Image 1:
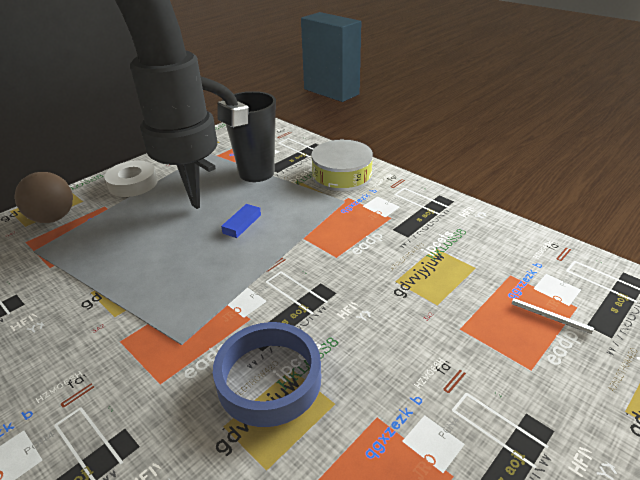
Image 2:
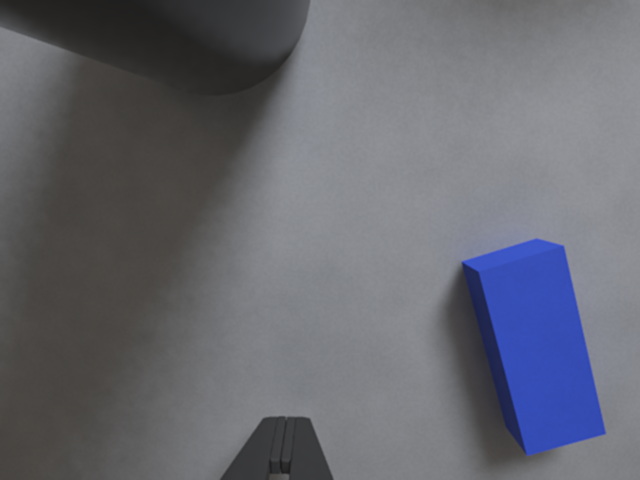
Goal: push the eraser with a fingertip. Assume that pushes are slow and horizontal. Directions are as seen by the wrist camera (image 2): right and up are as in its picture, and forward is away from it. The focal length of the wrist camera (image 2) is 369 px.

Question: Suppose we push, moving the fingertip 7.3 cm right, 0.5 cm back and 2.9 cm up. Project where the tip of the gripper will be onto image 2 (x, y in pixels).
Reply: [553, 326]

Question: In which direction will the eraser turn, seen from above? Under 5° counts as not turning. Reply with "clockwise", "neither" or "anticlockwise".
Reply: clockwise
